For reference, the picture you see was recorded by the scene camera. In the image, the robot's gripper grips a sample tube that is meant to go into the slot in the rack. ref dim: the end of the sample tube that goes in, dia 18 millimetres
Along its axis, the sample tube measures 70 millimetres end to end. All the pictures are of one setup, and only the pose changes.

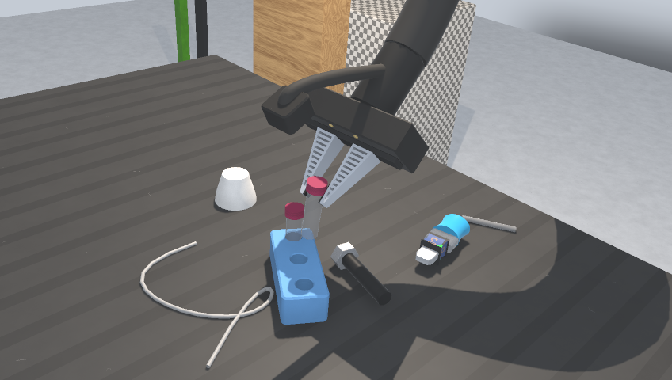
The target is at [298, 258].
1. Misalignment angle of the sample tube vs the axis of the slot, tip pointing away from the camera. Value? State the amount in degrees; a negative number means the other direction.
4
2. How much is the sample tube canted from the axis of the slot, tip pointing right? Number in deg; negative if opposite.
-4
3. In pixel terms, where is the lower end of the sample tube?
[309, 234]

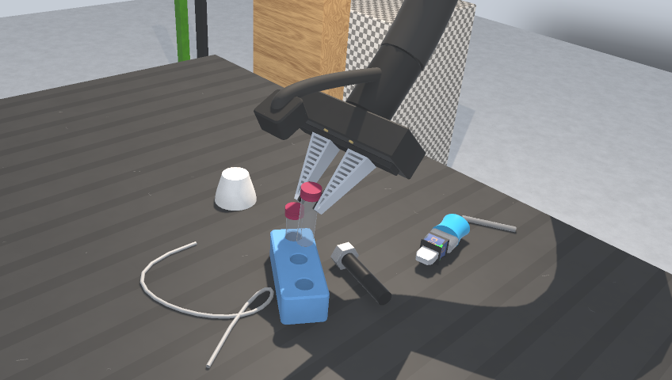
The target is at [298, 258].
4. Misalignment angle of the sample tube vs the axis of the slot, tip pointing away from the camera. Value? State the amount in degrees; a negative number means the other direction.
3
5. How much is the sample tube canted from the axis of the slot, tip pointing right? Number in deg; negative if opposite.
-3
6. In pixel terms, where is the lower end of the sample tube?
[304, 242]

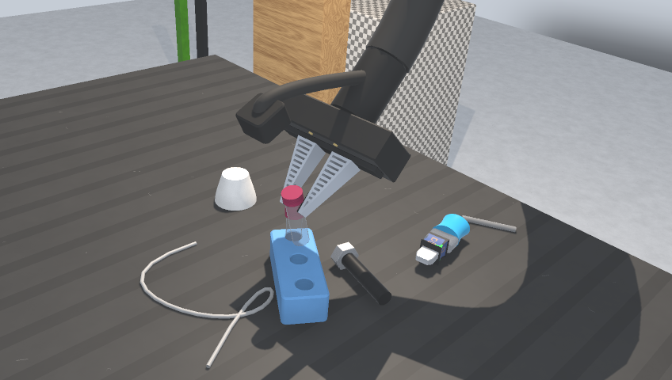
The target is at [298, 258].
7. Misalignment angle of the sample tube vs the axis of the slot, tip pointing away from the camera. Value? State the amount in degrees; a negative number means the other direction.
11
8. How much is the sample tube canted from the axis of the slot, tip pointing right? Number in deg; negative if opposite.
10
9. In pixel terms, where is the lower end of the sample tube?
[301, 240]
